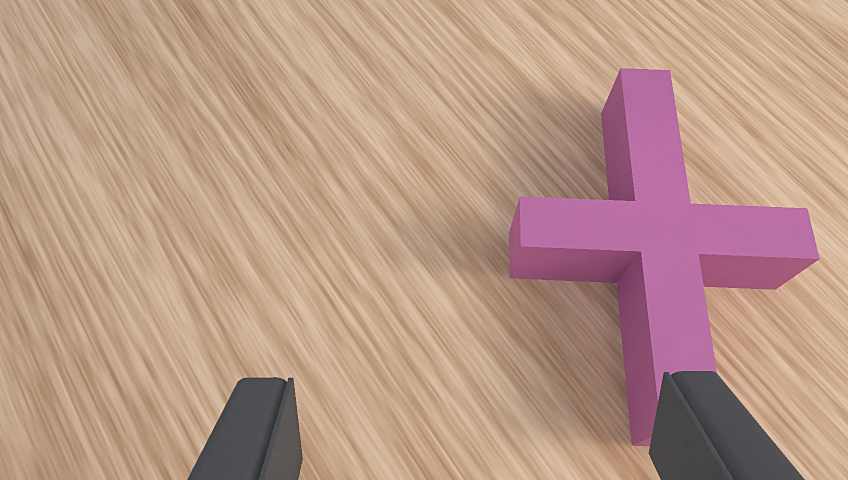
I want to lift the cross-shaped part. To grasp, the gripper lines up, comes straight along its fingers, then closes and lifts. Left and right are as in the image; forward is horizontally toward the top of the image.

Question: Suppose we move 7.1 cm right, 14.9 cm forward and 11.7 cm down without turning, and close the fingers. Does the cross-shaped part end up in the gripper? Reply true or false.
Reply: true

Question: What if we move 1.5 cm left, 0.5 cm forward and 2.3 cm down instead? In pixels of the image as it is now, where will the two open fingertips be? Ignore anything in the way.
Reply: (245, 415) and (540, 410)
